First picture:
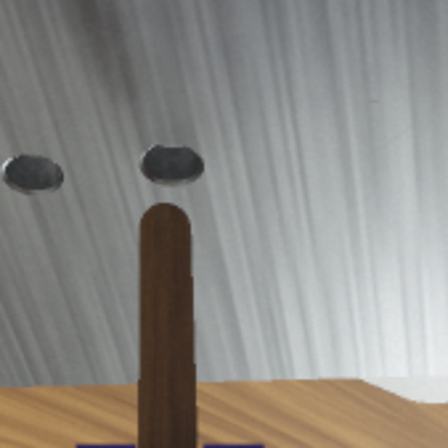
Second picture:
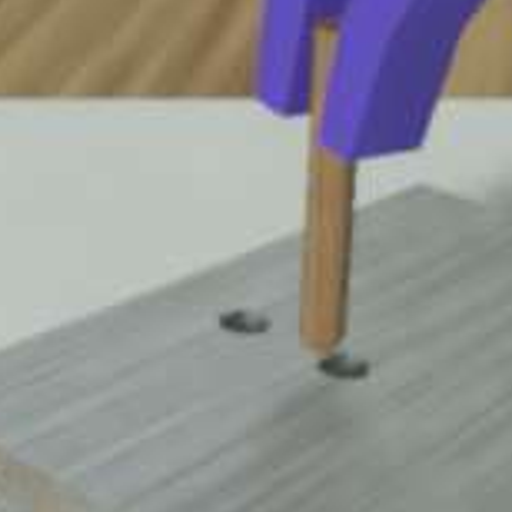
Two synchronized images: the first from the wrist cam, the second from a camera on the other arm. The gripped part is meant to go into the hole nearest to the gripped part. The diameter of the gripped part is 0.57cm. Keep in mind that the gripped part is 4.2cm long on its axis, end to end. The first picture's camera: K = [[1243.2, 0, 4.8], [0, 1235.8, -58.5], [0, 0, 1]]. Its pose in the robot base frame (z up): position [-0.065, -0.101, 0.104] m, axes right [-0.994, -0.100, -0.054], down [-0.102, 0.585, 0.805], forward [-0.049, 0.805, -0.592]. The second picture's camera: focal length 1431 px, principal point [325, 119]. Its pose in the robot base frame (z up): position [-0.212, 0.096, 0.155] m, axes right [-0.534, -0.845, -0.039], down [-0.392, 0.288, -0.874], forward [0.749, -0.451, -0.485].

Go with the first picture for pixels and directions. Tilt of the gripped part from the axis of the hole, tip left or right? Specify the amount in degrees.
left, 2°

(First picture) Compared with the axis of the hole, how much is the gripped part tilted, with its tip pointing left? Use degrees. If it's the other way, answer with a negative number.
2

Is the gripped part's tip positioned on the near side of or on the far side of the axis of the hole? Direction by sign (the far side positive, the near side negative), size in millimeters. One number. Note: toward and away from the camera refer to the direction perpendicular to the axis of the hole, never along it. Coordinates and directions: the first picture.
3.7

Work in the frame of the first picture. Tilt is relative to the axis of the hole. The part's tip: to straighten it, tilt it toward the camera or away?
Away, by 7°.

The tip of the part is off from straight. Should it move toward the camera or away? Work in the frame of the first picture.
away

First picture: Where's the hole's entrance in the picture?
[171, 165]

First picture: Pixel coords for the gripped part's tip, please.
[164, 207]

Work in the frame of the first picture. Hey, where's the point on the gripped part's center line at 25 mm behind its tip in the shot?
[167, 427]

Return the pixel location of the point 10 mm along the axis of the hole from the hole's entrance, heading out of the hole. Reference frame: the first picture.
[169, 238]

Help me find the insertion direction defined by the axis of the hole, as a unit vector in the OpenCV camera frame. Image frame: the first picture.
[0.12, -0.63, 0.77]

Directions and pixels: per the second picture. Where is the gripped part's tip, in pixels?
[321, 349]

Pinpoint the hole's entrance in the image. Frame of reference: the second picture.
[343, 365]

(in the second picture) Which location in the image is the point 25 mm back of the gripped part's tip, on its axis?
[332, 164]

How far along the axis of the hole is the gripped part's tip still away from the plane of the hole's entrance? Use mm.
2.9 mm

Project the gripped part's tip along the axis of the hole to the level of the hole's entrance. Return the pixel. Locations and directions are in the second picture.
[318, 370]

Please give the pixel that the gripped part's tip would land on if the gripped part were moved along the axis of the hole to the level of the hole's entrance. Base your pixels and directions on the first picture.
[165, 186]

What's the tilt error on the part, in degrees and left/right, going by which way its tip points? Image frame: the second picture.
3° right

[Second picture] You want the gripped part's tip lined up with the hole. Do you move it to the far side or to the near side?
far side

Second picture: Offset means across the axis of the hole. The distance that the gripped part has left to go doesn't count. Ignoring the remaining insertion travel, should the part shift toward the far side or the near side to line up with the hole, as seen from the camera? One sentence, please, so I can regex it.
It should shift toward the far side.
